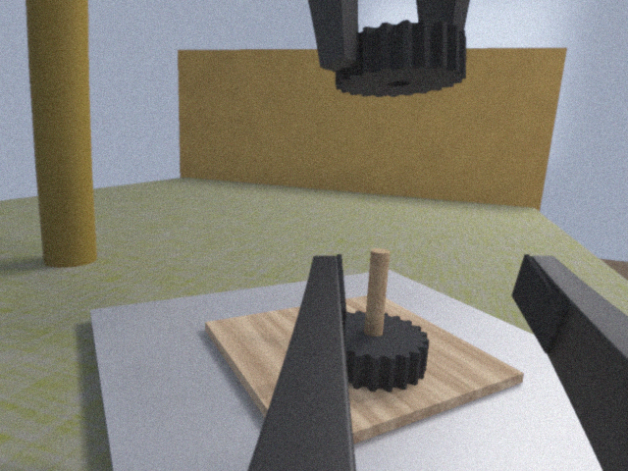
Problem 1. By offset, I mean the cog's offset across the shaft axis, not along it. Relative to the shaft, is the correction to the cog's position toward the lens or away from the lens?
Away from the lens
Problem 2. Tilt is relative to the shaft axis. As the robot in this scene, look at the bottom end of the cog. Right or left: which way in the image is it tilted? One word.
right
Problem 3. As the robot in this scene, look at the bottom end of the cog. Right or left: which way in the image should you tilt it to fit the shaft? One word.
left
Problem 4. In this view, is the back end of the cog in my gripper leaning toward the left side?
Yes
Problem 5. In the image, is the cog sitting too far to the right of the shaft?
Yes
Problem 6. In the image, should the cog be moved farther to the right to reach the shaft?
No
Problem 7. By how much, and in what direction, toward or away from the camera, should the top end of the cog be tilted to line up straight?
6° toward the camera
